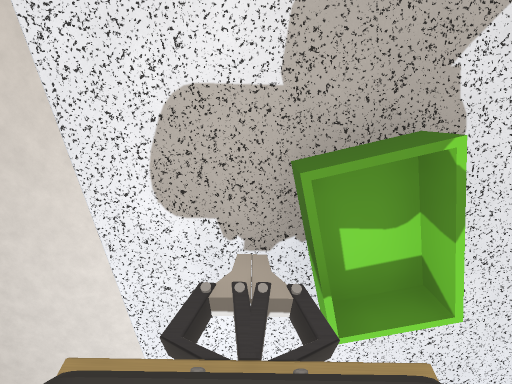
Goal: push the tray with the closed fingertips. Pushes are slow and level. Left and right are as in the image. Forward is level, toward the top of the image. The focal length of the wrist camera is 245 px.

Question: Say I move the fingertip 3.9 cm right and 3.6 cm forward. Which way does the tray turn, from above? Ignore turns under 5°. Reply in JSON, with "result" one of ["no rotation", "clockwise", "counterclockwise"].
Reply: {"result": "clockwise"}

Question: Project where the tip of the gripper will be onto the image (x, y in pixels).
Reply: (330, 201)

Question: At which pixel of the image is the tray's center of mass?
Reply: (372, 237)

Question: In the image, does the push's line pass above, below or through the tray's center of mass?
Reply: Above it

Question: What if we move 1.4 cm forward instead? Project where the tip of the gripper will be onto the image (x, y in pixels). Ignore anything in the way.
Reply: (251, 241)

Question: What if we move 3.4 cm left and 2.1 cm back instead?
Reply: (191, 296)
